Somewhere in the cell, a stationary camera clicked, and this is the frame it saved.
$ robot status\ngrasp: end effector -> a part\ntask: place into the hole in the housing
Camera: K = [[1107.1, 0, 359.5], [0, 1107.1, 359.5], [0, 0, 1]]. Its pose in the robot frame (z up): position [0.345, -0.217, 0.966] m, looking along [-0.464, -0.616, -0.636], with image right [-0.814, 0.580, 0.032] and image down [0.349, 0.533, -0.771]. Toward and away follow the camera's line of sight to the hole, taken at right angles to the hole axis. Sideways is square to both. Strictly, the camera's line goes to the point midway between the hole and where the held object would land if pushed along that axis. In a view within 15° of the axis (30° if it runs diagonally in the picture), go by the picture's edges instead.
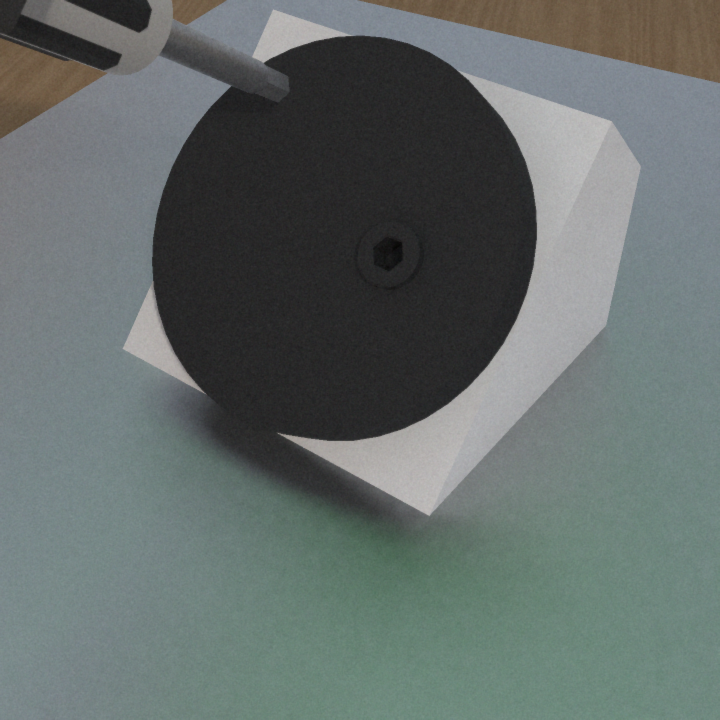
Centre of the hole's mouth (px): (387, 253)
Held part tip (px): (277, 87)
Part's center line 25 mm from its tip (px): (213, 58)
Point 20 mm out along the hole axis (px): (342, 228)
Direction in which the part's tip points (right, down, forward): [0.39, -0.02, 0.92]
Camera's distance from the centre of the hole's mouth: 21.7 cm
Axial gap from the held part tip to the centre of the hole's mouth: 9 mm
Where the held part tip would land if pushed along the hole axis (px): (298, 102)
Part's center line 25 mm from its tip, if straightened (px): (209, 37)

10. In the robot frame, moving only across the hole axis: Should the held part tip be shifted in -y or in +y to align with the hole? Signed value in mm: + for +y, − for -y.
+36

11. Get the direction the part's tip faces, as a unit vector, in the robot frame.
[-0.75, -0.35, -0.56]

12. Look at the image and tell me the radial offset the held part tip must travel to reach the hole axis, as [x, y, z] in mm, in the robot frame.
[2.9, 35.9, -15.9]

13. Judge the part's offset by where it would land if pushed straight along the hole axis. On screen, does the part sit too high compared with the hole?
Yes

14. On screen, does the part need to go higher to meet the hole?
No

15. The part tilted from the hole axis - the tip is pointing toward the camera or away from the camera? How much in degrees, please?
Away, 7 degrees

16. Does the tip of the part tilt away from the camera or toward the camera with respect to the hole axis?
Away

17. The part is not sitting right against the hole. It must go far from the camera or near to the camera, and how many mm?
Near to the camera, by 36 mm.

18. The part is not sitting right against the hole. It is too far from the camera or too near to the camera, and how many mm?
Too far from the camera, by 36 mm.
